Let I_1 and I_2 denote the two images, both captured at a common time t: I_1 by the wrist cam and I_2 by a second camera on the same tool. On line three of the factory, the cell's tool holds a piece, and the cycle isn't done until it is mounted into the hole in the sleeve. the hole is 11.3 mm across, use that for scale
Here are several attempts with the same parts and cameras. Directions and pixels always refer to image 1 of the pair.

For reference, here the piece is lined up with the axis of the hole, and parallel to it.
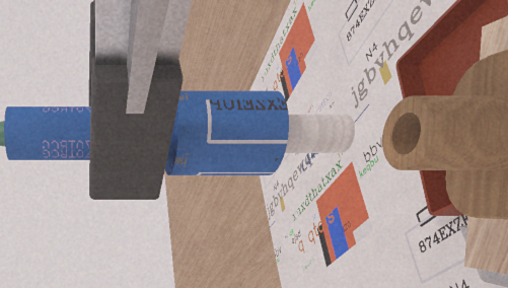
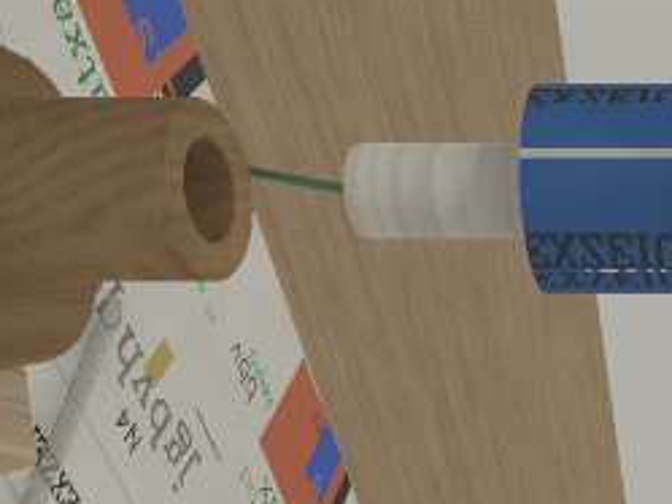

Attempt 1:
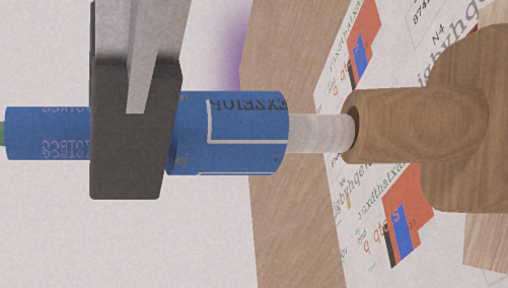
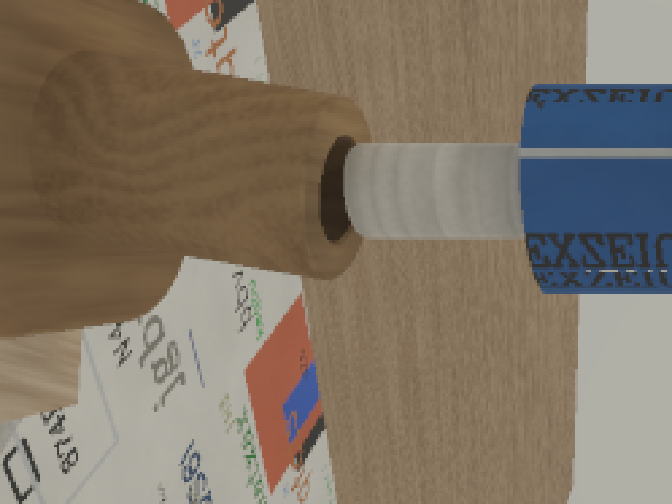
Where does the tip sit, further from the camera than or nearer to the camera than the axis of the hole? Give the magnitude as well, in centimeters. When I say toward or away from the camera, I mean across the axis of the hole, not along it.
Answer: 0.04 cm nearer
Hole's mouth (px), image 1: (350,127)
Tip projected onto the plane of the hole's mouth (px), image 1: (350,133)
